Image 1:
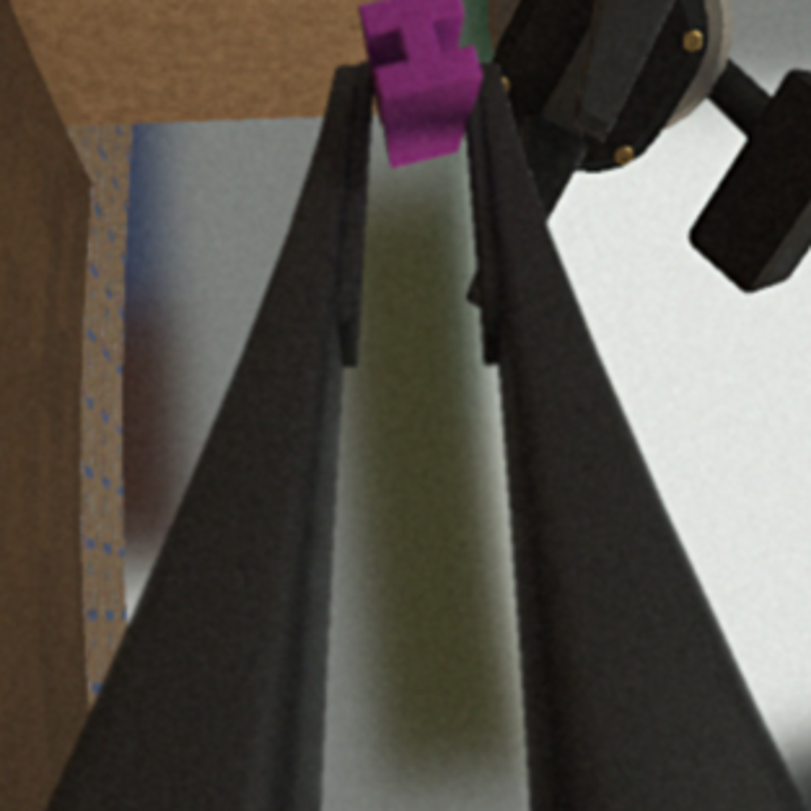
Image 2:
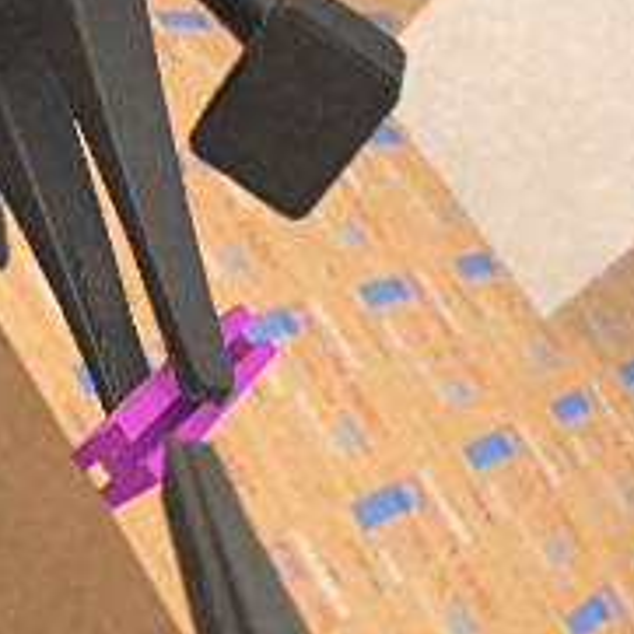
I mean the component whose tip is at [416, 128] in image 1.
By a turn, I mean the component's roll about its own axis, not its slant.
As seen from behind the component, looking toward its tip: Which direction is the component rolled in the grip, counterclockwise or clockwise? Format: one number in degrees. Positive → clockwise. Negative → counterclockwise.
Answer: -13
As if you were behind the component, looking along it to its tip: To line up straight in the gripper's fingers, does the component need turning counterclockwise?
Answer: No
